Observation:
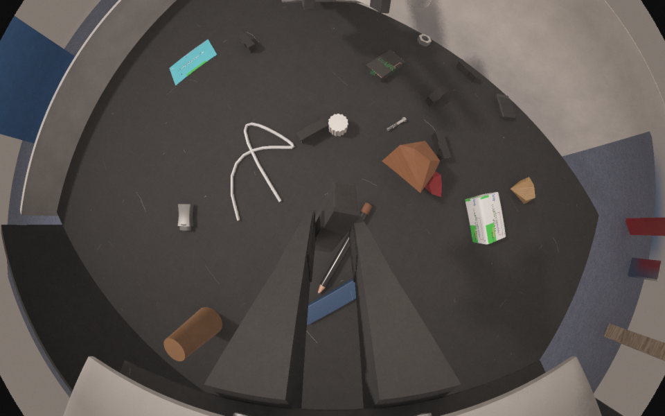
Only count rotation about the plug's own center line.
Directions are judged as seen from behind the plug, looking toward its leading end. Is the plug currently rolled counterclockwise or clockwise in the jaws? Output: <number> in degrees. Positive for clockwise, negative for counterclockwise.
18
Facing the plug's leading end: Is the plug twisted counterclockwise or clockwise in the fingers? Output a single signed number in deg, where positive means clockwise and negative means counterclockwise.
-18
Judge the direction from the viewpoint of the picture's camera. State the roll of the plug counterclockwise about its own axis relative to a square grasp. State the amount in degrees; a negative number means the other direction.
-18
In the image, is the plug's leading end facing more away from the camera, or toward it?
Away
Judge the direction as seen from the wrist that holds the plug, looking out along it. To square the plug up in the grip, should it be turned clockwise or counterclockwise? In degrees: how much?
Counterclockwise, 18 degrees
